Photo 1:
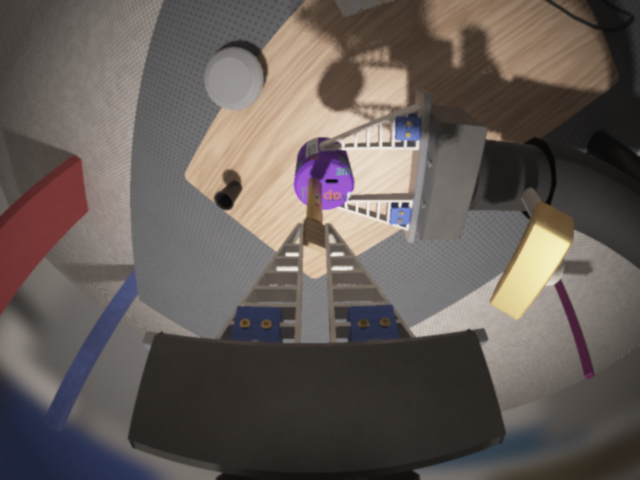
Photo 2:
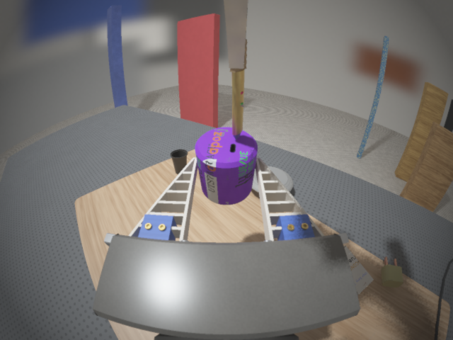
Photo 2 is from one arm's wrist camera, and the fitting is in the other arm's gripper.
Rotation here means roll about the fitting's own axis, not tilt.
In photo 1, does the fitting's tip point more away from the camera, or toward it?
away
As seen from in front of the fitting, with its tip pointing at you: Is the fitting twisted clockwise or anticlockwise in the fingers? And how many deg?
anticlockwise, 30.5°
